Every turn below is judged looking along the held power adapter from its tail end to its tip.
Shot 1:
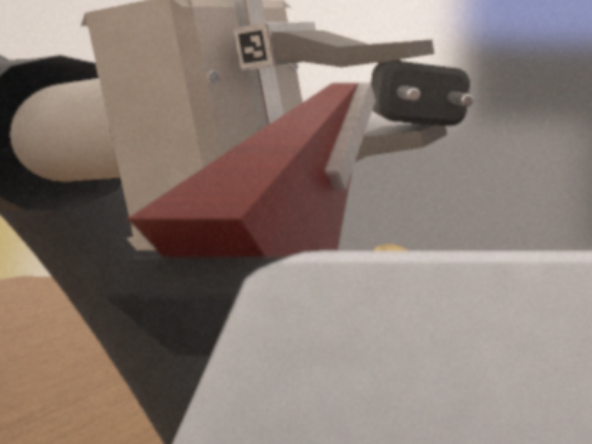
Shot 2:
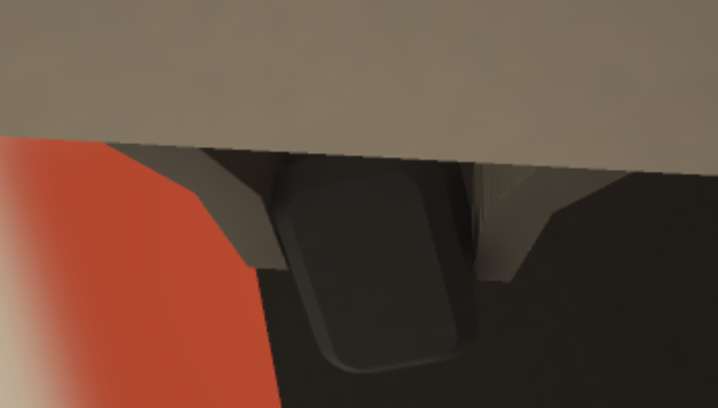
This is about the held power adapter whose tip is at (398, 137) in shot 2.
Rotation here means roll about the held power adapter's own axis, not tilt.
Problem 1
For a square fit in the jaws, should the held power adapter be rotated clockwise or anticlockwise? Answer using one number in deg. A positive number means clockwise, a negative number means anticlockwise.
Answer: +16.1

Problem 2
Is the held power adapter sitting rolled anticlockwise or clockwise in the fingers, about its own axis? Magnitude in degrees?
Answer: Anticlockwise, 16.1 degrees
